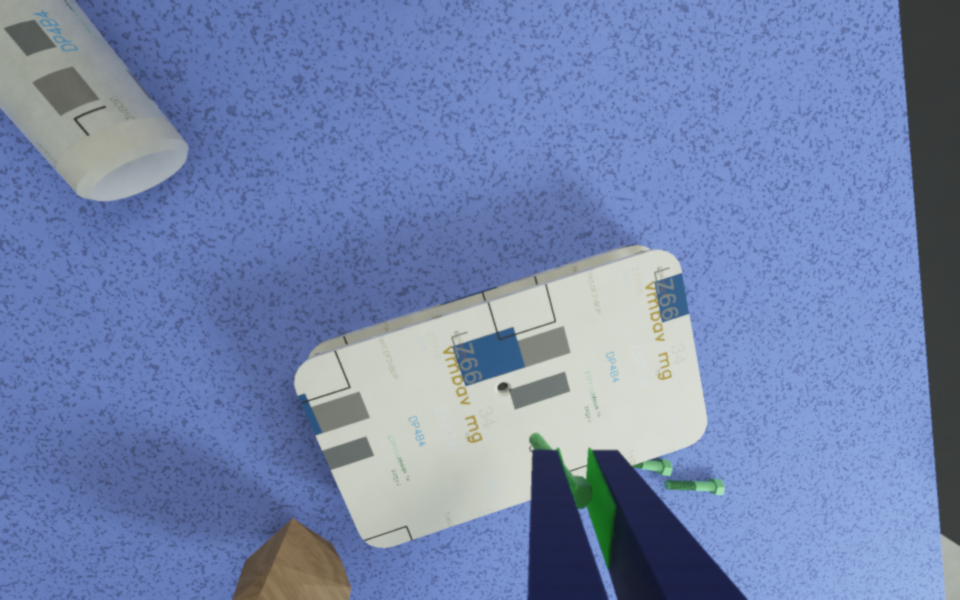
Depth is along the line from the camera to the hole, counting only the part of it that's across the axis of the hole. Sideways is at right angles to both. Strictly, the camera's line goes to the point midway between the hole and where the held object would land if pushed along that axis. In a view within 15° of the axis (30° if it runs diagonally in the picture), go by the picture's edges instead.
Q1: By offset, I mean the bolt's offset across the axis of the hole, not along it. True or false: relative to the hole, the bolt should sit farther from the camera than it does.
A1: False
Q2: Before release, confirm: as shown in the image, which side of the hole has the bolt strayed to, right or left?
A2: Right
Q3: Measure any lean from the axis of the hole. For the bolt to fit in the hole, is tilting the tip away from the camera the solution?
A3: Yes
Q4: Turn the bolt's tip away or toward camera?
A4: away
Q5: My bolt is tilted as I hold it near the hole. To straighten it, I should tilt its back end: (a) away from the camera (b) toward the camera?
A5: b
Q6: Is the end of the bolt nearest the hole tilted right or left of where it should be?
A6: left
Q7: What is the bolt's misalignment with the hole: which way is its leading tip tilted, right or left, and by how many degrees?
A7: Left, 9 degrees
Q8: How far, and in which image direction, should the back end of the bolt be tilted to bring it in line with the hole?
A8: 9° to the left
